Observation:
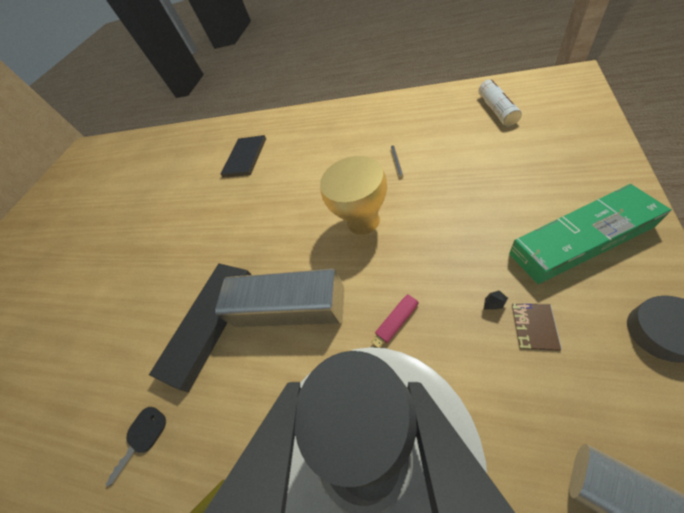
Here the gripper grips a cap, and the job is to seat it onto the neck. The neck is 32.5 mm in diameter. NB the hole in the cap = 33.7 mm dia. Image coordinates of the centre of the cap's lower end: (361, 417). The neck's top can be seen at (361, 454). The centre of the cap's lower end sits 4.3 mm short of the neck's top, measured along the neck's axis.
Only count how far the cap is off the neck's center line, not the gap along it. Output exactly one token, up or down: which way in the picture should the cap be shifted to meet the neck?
down
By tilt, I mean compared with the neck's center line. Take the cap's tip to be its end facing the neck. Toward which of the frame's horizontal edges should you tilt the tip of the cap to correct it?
Toward the top edge
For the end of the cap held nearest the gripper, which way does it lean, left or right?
left
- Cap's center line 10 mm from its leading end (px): (352, 412)
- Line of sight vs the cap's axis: 19°
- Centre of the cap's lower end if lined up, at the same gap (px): (358, 454)
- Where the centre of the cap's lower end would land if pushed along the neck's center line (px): (364, 419)
